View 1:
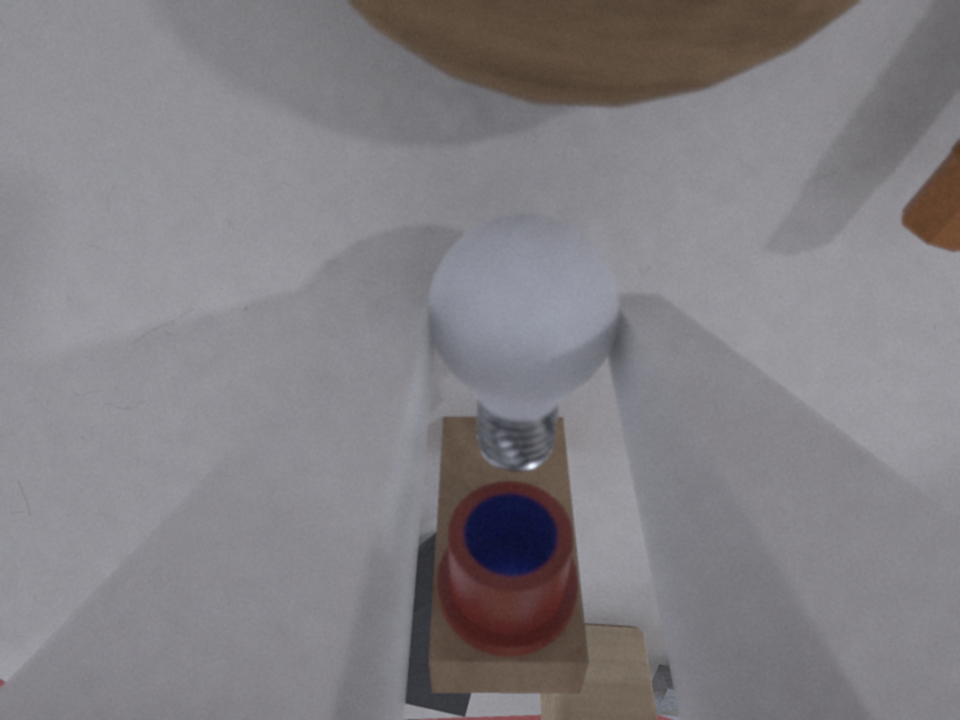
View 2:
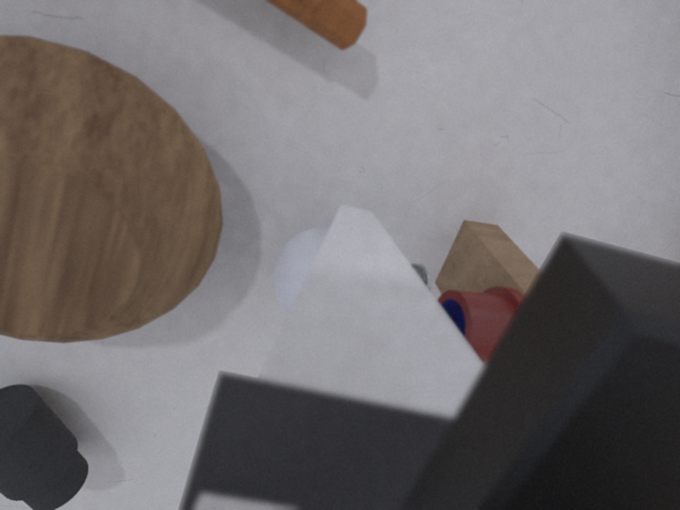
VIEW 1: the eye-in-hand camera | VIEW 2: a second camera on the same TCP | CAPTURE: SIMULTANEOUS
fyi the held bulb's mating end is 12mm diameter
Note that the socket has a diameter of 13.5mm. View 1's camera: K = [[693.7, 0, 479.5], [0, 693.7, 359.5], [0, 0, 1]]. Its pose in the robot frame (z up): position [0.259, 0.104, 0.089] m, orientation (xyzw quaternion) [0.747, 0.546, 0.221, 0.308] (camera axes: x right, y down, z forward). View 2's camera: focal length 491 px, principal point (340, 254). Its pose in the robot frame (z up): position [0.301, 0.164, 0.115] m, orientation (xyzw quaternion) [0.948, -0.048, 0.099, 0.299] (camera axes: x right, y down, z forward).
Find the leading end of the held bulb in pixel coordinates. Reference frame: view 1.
(515, 442)

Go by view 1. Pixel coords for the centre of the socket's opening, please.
(510, 532)

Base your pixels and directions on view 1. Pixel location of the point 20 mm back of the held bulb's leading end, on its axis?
(520, 347)

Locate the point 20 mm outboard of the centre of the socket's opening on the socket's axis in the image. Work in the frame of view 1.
(516, 444)

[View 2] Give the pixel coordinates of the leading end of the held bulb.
(419, 286)

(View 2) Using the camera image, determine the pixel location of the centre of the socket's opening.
(449, 326)

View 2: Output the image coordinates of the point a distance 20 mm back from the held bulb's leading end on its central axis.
(347, 279)

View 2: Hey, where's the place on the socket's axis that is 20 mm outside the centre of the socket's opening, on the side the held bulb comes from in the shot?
(373, 321)

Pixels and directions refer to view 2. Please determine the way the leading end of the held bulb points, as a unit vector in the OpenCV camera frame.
[0.94, 0.11, 0.32]

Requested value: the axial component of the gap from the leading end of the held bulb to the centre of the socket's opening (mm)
2.9

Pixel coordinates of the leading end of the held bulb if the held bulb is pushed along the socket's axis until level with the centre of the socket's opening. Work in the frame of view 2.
(429, 287)

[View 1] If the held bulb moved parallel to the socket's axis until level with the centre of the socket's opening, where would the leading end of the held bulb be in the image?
(514, 454)

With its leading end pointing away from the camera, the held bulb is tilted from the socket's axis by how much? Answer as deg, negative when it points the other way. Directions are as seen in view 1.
0

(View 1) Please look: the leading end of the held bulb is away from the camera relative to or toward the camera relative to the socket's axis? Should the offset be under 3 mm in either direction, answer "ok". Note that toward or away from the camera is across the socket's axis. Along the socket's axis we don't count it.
away

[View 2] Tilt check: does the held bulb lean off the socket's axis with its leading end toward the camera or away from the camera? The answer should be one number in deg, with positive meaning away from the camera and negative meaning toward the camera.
0
